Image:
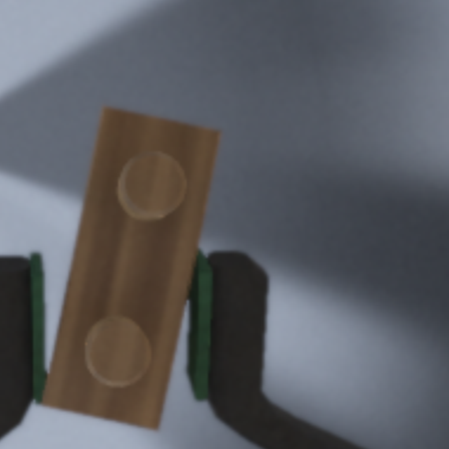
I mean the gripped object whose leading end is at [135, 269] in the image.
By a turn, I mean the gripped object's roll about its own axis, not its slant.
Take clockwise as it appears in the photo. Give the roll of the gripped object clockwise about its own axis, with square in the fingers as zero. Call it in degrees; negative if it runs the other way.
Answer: 13
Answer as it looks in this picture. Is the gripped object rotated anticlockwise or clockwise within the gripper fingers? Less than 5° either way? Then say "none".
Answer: clockwise
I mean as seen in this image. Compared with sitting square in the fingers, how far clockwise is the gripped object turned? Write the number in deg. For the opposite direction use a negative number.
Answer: 13
